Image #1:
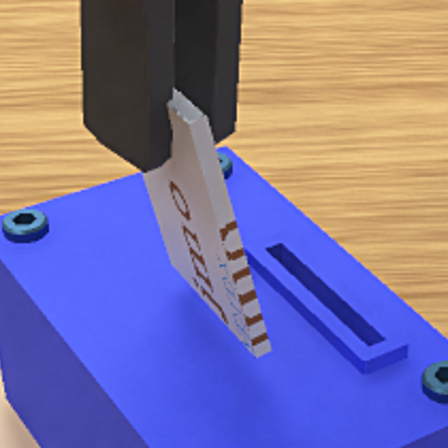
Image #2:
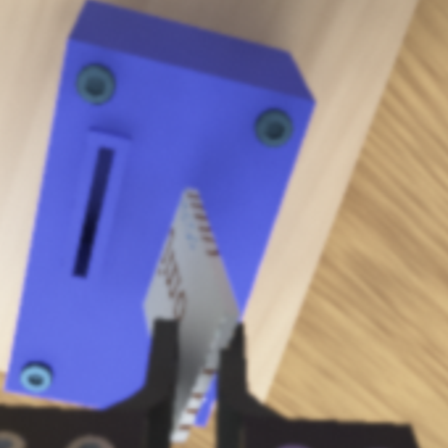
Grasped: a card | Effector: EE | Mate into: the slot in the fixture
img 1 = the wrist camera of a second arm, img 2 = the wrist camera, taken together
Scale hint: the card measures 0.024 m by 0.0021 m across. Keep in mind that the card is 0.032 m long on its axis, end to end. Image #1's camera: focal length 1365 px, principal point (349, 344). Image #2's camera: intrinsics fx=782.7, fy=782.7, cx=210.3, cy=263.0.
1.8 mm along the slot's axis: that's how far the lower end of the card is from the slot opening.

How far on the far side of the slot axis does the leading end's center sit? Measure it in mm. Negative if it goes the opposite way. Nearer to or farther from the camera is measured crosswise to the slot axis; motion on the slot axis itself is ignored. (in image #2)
4.0
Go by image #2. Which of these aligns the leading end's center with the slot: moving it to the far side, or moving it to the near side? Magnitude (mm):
near side, 4.0 mm
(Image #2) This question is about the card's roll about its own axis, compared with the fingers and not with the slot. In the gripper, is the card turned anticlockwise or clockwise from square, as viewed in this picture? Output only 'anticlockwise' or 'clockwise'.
clockwise
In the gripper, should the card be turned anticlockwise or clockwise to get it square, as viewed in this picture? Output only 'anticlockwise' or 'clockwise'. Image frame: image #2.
anticlockwise
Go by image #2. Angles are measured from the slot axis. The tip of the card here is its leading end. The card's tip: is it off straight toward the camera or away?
Toward, by 5.4°.
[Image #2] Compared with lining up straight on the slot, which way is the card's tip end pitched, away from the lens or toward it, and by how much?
Toward the lens, 5.4°
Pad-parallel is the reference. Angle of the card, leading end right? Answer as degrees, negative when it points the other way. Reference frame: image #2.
-12.2
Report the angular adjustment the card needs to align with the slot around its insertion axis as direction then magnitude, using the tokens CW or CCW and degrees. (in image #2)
CCW 3.0
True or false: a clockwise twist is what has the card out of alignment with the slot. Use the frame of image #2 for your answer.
True
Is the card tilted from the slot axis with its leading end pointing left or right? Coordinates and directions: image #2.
left
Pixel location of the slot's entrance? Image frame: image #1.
(322, 292)
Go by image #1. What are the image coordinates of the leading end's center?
(219, 306)
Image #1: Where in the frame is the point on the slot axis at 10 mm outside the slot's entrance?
(322, 225)
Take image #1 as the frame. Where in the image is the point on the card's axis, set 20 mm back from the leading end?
(178, 169)
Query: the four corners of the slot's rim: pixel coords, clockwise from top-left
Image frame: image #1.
(264, 248), (281, 242), (386, 339), (368, 347)
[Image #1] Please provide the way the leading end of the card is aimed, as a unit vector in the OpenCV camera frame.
[0.17, 0.75, 0.64]
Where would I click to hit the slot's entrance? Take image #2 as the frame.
(92, 215)
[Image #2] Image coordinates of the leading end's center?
(168, 249)
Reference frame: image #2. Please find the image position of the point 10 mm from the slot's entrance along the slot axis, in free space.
(87, 243)
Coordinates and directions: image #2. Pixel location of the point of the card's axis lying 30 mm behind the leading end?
(201, 372)
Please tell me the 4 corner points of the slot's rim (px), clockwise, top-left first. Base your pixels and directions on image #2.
(99, 145), (115, 149), (86, 279), (71, 276)
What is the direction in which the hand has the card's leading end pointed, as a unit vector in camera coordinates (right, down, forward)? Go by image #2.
[-0.19, -0.58, 0.79]
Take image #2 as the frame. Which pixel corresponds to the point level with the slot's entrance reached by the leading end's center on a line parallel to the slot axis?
(169, 244)
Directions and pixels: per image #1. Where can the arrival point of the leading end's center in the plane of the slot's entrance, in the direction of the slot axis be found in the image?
(220, 318)
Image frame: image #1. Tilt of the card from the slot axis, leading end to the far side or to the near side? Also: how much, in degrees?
far side, 1.4°
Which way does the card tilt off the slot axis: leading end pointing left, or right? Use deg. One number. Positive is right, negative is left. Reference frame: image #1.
10.6
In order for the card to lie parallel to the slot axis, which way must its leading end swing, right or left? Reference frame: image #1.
left
